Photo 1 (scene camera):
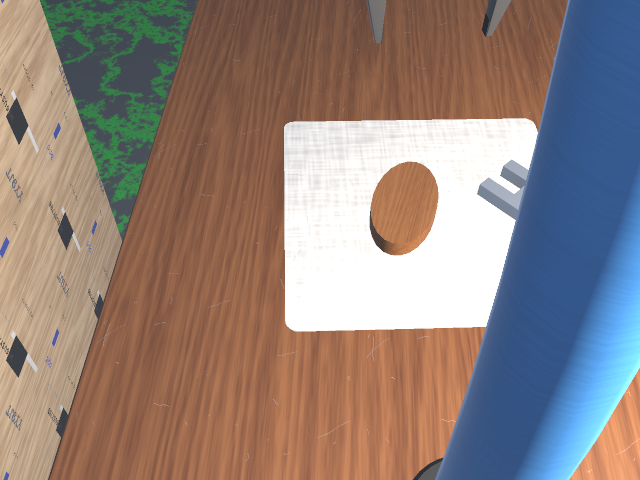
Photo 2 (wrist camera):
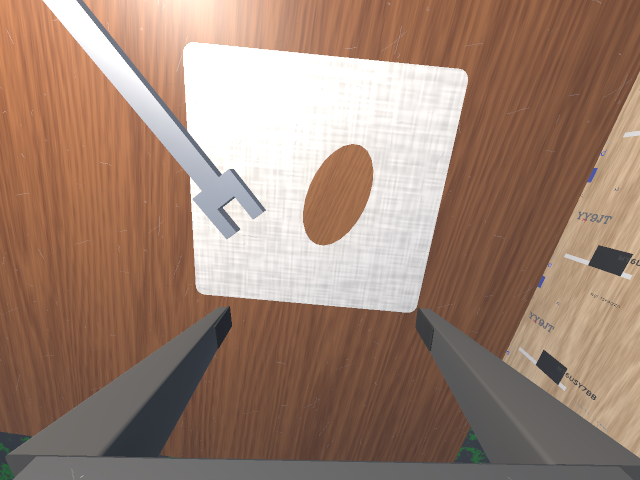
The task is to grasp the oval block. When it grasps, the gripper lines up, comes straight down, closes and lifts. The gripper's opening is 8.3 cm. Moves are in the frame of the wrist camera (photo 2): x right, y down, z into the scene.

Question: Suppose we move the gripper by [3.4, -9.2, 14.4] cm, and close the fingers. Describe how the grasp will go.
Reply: A finger hits the oval block on the way in.

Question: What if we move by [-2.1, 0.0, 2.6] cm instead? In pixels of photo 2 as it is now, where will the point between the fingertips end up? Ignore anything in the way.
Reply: [284, 301]

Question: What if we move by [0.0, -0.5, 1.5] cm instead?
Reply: [322, 297]

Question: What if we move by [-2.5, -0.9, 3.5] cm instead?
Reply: [280, 283]

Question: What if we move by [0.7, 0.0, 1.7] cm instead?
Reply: [337, 306]
